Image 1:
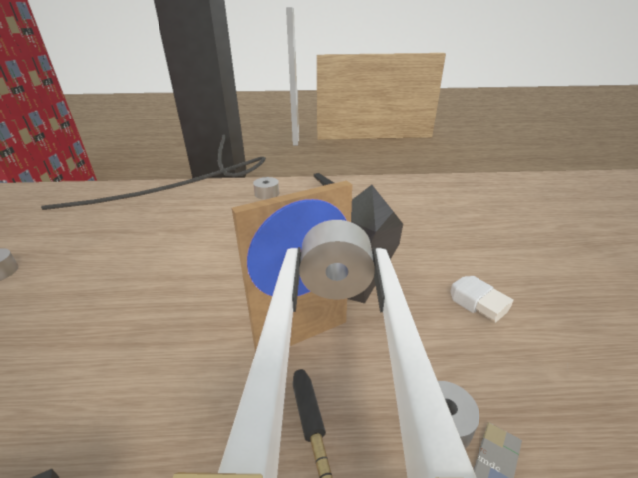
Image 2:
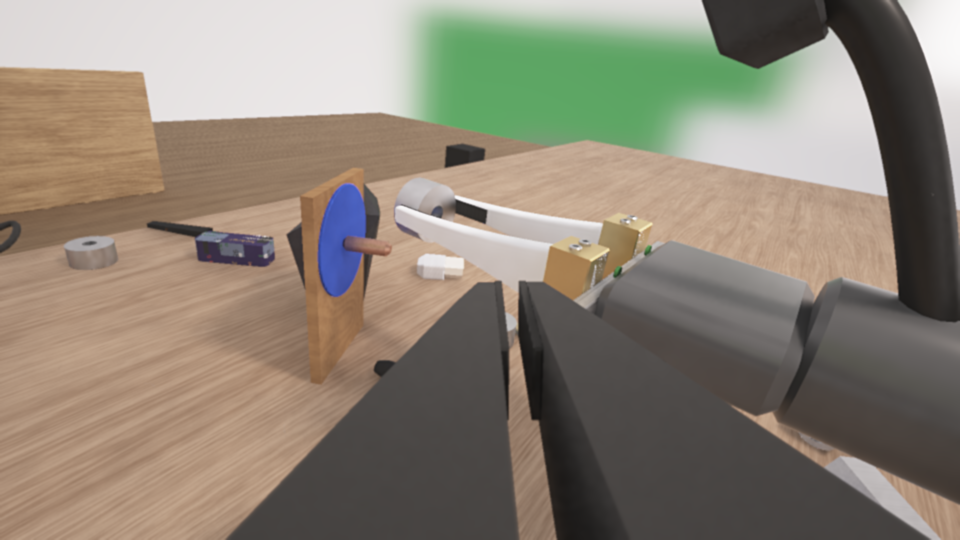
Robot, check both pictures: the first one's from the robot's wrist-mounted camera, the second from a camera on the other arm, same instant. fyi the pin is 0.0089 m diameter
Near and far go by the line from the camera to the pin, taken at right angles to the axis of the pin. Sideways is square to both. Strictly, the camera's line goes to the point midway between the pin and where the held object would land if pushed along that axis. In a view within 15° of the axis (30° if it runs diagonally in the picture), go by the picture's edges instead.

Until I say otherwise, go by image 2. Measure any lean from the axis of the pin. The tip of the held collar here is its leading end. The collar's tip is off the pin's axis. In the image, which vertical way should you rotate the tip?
Down

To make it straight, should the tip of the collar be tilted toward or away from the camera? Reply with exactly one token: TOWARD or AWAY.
TOWARD

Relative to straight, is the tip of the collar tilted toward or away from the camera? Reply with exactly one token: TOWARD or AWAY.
AWAY

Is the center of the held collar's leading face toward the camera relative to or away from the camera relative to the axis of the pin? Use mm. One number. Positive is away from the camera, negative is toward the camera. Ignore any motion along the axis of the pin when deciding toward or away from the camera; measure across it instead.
-8.0

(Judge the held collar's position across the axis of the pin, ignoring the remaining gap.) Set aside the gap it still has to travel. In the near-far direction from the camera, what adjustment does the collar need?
Move it farther from the camera.
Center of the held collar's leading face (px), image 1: (336, 248)
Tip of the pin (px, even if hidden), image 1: (320, 280)
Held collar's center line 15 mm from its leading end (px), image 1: (336, 269)
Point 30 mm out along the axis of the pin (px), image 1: (351, 317)
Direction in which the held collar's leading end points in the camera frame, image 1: [0.02, -0.56, 0.83]
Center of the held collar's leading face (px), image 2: (414, 205)
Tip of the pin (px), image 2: (390, 249)
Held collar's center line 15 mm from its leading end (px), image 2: (435, 213)
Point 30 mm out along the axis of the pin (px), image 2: (442, 256)
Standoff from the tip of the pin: 12.4 mm
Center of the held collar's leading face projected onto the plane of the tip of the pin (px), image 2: (392, 202)
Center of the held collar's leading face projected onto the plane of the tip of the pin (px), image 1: (322, 236)

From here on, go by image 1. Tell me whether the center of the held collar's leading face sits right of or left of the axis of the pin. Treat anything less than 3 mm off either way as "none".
Right

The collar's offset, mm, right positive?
16.0 mm
